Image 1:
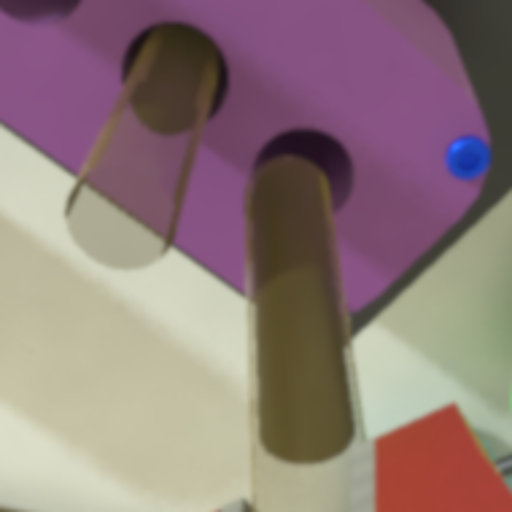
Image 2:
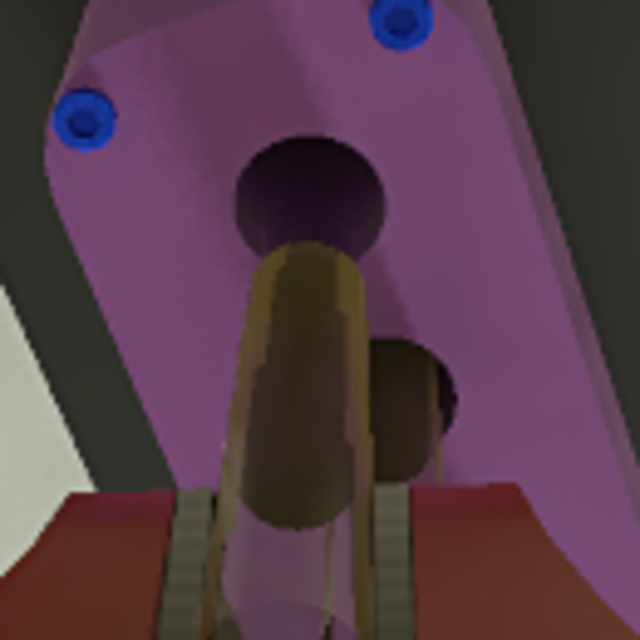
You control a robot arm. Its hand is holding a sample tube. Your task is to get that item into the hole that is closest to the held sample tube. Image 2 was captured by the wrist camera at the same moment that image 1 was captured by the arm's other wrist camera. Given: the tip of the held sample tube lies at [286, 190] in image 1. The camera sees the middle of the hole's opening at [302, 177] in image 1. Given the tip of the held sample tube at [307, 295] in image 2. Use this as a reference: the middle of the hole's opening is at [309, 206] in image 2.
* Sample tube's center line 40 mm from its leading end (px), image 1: [307, 438]
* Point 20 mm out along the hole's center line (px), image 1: [300, 252]
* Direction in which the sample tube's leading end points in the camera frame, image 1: [-0.01, -0.69, 0.72]
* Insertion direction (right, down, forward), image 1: [0.07, -0.60, 0.80]
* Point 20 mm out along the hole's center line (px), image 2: [304, 307]
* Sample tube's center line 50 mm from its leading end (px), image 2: [292, 536]
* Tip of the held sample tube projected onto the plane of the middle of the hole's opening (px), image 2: [310, 243]
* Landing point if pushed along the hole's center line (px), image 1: [288, 155]
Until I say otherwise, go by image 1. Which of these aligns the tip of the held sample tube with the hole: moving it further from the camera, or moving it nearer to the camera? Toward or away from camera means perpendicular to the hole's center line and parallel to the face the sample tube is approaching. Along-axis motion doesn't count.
Further
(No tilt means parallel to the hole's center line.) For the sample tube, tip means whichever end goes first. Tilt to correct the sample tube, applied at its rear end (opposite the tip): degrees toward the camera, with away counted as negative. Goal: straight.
7°
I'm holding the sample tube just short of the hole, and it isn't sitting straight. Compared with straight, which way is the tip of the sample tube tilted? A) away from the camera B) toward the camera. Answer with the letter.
B
